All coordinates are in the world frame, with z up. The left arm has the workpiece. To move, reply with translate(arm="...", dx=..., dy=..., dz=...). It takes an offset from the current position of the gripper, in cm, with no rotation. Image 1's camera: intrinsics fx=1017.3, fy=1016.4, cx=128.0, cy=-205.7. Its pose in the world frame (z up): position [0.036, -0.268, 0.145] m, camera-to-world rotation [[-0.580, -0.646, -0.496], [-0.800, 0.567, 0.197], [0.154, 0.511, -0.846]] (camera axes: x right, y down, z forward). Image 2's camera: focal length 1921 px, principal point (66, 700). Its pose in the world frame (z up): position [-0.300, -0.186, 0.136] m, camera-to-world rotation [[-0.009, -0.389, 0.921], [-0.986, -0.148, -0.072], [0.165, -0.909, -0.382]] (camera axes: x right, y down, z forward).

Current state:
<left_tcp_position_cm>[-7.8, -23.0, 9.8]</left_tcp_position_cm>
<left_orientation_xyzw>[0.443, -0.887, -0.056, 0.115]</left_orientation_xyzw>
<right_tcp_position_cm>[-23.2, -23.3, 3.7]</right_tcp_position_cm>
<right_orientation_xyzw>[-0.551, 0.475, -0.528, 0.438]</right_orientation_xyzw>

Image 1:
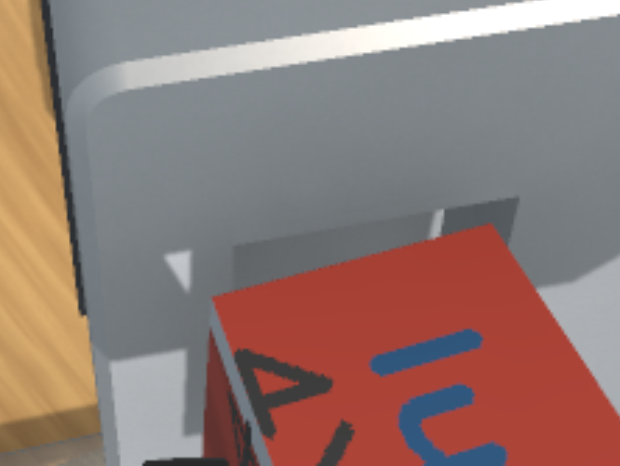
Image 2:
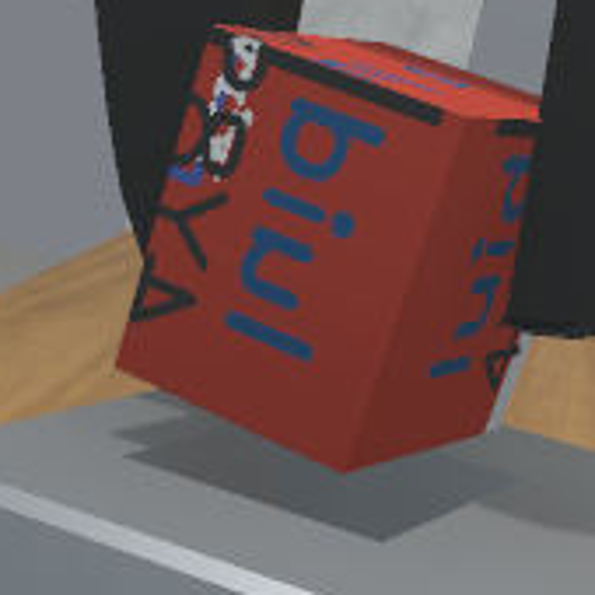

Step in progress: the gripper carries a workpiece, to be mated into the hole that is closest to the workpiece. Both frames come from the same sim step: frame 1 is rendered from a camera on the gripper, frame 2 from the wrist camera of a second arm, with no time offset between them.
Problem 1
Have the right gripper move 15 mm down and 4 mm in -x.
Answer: translate(arm="right", dx=-0.4, dy=0.0, dz=-1.5)
